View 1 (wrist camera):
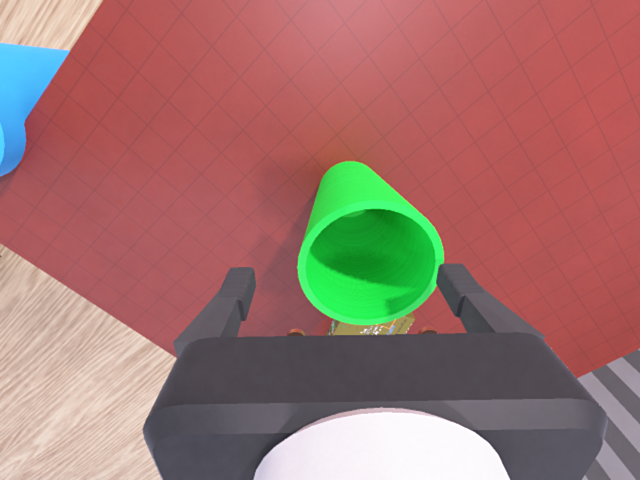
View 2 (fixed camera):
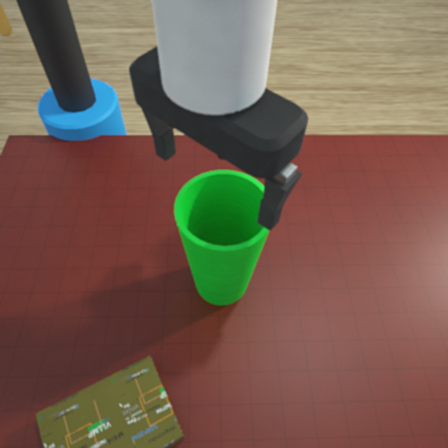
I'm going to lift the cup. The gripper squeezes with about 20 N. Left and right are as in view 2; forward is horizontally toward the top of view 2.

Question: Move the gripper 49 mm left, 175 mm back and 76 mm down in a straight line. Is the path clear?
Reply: Yes.
